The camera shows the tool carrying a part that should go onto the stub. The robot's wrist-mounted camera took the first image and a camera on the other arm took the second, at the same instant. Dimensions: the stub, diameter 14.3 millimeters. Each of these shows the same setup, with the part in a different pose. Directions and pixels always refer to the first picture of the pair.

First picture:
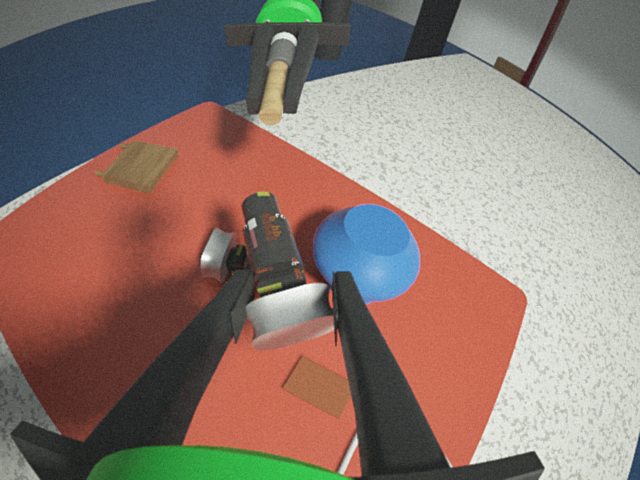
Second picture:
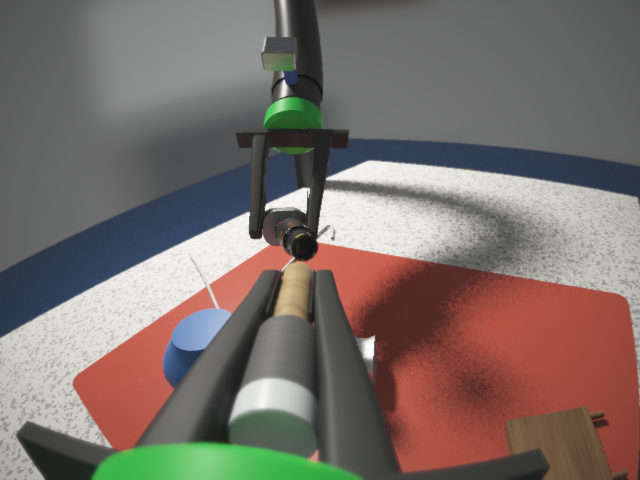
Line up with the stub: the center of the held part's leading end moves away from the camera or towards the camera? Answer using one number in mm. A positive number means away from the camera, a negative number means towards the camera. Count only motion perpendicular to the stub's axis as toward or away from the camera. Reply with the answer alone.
-6.0

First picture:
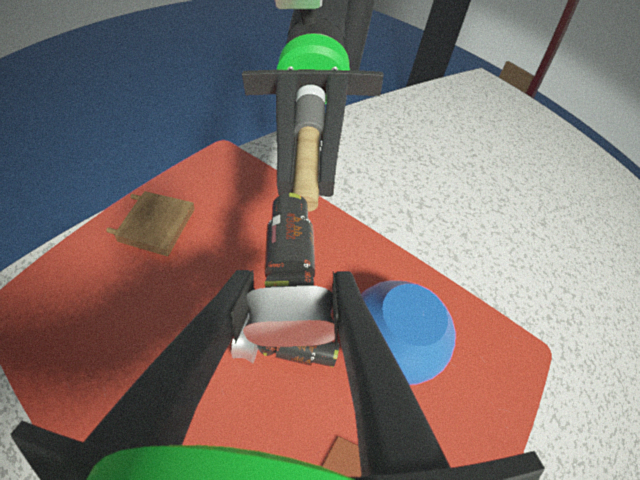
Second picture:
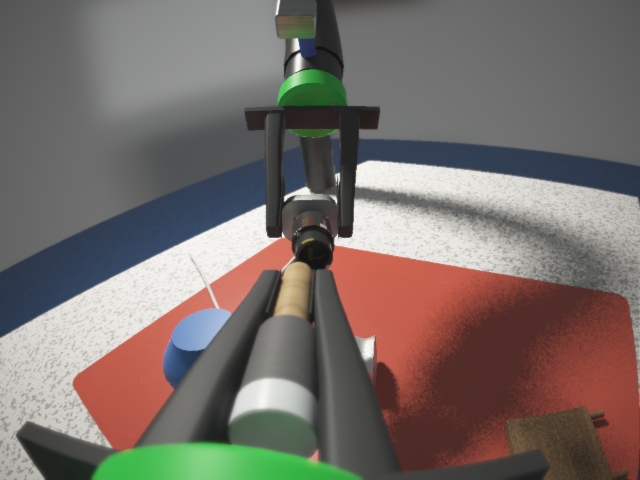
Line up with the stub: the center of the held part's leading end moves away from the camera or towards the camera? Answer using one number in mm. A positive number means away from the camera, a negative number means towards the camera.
+6.4

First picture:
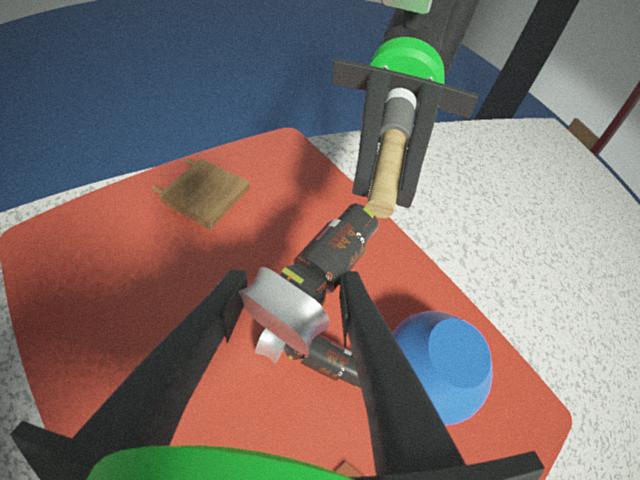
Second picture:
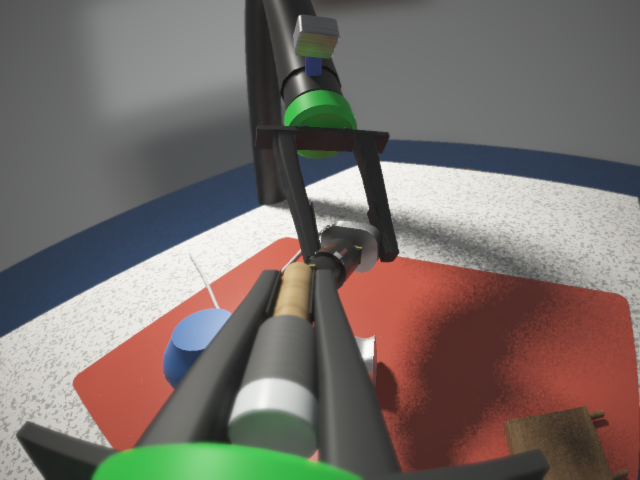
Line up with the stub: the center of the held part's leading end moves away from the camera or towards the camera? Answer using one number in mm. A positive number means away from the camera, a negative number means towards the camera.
-5.4
